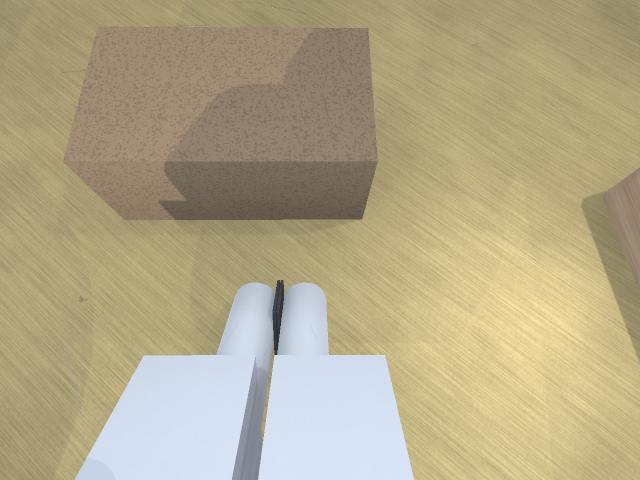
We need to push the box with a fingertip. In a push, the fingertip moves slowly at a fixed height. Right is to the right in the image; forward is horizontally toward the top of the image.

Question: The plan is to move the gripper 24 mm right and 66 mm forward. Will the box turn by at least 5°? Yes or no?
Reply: Yes

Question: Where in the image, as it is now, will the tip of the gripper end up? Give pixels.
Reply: (352, 125)

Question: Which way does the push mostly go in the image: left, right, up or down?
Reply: up

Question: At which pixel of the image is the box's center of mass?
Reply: (239, 129)
